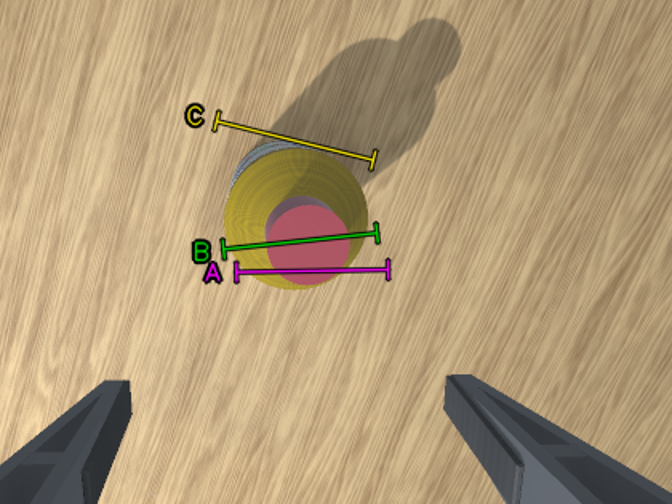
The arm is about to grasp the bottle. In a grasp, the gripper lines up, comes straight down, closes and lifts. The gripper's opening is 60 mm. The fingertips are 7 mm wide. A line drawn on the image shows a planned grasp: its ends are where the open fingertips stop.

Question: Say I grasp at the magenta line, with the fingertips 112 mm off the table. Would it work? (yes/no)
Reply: no
